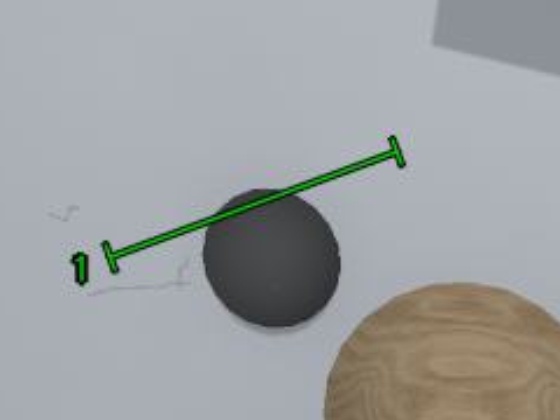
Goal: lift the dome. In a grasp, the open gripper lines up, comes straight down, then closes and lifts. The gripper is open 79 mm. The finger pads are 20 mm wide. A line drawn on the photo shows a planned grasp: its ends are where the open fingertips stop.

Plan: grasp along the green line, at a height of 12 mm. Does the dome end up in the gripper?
No.
